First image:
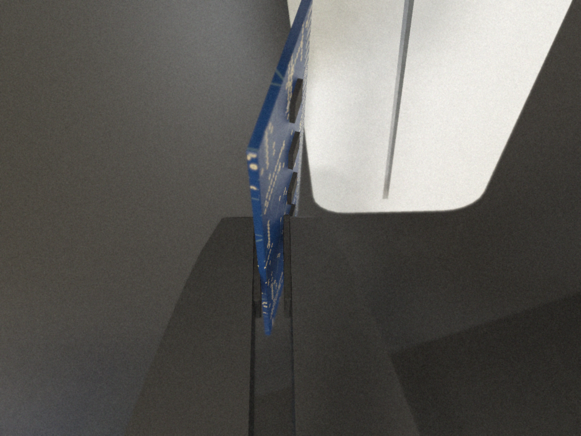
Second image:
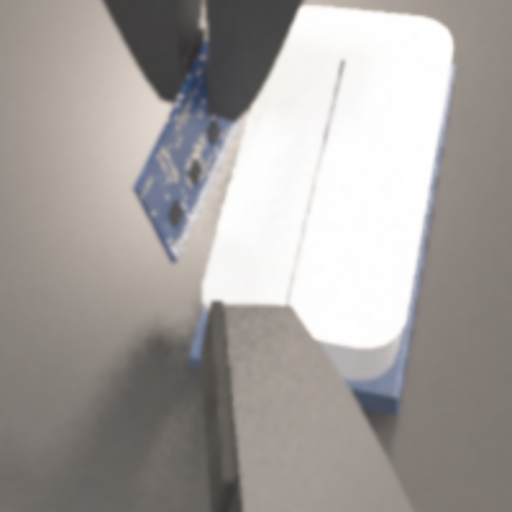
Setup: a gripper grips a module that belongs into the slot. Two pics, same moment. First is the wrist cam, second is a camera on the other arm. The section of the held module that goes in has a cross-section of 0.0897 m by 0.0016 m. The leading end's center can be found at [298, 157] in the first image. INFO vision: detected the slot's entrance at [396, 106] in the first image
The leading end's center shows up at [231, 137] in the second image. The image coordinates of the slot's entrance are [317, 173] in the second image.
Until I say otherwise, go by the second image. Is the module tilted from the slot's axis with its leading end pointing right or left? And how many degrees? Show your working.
Leading end at [231, 137]
30 mm back along its center line: [205, 64]
If it were straight, that would be at [226, 67]
The difference has a component of 21.4 px left
At about 3.77 px/mm, that's 21.4 / 3.77 = 5.7 mm
Its tail end leans asin(5.7 / 30) = 11° that way, so its leading end points right
Answer: Right, 11°
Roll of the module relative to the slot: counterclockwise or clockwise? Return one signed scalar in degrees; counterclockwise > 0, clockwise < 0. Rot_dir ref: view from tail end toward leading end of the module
-8
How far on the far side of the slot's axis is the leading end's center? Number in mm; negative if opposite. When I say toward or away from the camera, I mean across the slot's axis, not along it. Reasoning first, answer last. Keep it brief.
The second image: leading end at [231, 137], slot at [317, 173]
The first image: leading end at [298, 157], slot at [396, 106]
Let g be the gap along the axis, d the offset away from the second image's camera, and s the offset to the right in the second image
s ≈ -24.9 mm
In the second image it looks 10.0 mm out along the axis: 0.58 g + 0.81 d + 0.06 s = 10.0
In the first image it looks 8.6 mm out along the axis: 0.73 g - 0.68 d - 0.04 s = 8.6
Solving: g = 14.2 mm, d = 4.0 mm
Answer: 4.0
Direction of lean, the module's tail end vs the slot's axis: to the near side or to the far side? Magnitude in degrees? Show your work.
Leading end at [231, 137]
30 mm back along its center line: [205, 64]
If it were straight, that would be at [226, 67]
The difference has a component of 5.3 px to the far side
At about 2.9 px/mm, that's 5.3 / 2.9 = 1.8 mm
Its tail end leans asin(1.8 / 30) = 3° that way, so its leading end points to the near side
Answer: Far side, 3°
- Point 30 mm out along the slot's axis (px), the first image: [406, 205]
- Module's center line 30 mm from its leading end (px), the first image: [267, 263]
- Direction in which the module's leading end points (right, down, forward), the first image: [0.24, -0.85, 0.48]
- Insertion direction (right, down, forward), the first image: [0.04, -0.87, 0.50]
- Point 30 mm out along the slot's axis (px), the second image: [320, 109]
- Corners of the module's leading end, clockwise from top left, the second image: [278, 29], [283, 30], [179, 257], [174, 256]
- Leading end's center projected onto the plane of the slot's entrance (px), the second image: [233, 165]
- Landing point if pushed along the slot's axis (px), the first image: [300, 114]
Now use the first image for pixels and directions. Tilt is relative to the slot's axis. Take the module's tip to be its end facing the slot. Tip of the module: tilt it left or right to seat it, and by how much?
Left by 11°
